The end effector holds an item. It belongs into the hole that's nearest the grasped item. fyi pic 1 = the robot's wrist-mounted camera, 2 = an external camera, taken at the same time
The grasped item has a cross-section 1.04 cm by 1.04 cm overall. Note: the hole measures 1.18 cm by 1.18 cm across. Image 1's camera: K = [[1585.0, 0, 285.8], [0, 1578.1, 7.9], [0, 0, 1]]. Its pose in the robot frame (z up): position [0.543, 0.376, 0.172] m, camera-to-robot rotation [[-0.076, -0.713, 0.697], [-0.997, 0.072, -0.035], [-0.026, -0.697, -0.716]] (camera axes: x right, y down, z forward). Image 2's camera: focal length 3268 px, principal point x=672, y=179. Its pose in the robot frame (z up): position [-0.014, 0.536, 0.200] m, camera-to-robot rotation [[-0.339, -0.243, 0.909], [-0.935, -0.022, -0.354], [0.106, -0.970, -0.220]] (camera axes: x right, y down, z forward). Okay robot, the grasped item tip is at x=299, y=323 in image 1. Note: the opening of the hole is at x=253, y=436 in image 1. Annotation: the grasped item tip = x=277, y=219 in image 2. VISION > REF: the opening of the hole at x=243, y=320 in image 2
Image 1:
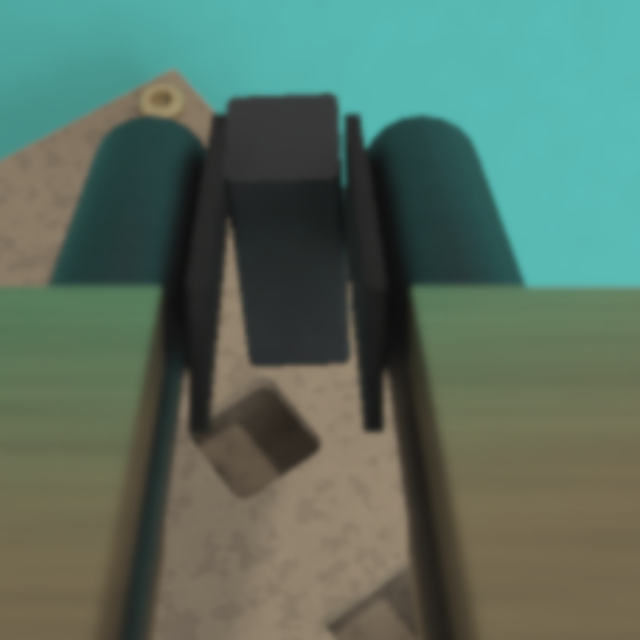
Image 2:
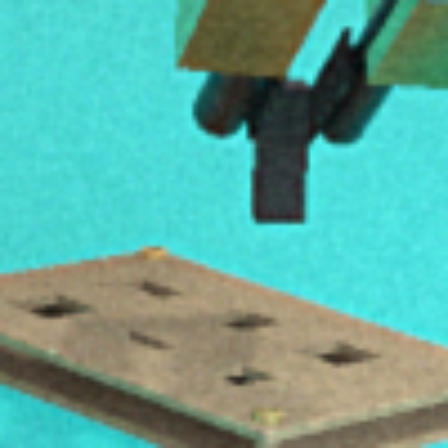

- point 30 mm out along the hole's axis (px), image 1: x=241, y=284
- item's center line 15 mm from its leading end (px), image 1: x=290, y=232
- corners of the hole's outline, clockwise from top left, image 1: x=181, y=426, x=266, y=372, x=327, y=446, x=240, y=504
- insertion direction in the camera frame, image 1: [0.03, 0.70, 0.72]
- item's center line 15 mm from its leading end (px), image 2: x=280, y=148
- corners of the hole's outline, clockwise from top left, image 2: x=203, y=317, x=244, y=309, x=283, y=323, x=242, y=331
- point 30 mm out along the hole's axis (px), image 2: x=254, y=181
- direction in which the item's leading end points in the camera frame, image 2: [-0.06, 0.98, 0.19]
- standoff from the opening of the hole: 22.0 mm
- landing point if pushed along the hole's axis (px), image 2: x=269, y=320
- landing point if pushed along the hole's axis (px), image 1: x=303, y=431
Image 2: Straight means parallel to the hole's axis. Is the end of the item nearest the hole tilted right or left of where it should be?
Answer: right
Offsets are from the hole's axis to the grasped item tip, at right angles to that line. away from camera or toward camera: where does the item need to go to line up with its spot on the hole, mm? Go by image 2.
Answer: toward camera, 1.5 mm
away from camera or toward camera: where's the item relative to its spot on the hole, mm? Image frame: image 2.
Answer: away from camera, 1.5 mm
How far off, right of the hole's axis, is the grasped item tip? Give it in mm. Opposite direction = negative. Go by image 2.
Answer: 5.4
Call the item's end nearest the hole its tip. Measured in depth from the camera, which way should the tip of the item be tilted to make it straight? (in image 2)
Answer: Away from the camera
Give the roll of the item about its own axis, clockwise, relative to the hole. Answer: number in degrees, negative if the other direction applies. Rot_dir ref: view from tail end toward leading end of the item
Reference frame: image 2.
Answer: 35.8
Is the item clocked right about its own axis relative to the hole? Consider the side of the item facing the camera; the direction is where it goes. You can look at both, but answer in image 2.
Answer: no
